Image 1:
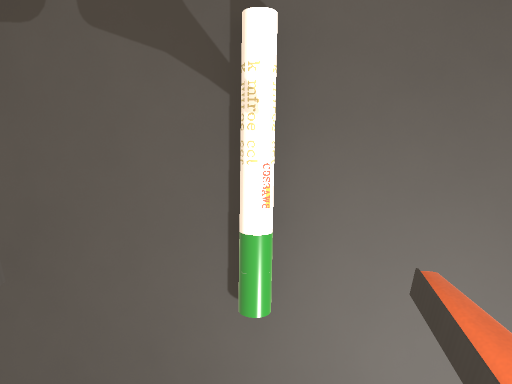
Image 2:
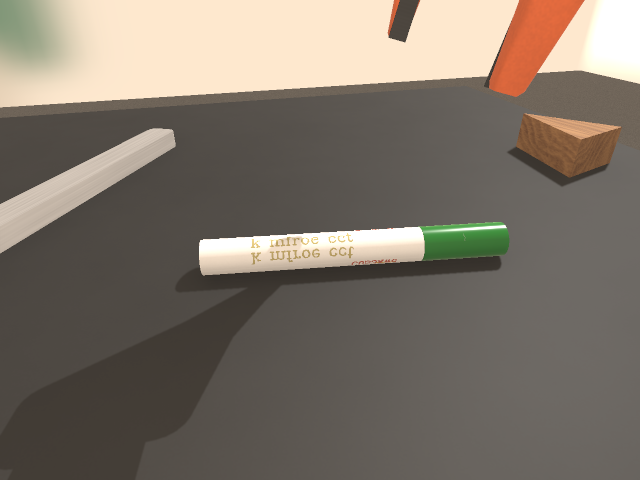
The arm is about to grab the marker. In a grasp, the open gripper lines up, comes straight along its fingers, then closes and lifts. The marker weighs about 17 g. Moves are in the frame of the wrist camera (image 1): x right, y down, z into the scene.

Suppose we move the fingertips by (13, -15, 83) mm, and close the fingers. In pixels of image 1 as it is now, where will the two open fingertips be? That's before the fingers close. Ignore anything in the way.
(148, 200) and (364, 208)

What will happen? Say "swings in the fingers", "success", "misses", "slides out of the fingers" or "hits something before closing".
success
